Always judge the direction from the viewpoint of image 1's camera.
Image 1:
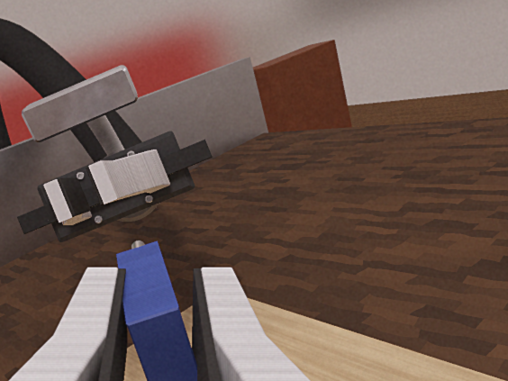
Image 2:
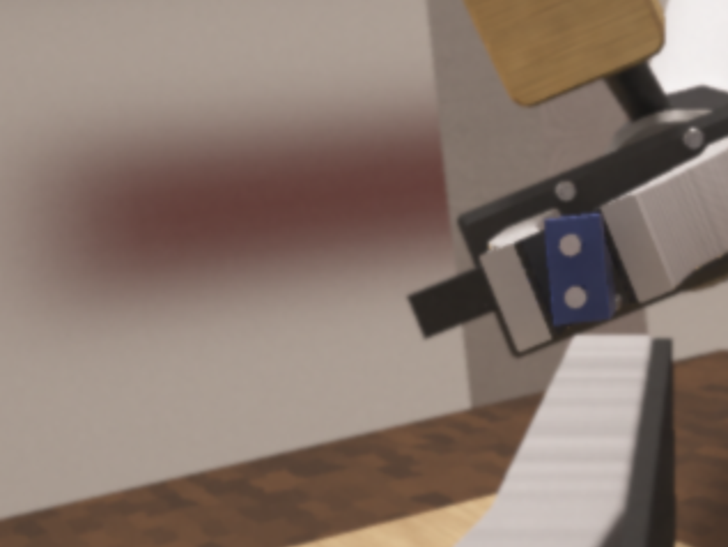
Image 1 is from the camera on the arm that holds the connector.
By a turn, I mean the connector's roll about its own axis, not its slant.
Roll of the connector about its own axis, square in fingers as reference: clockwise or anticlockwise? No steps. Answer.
anticlockwise
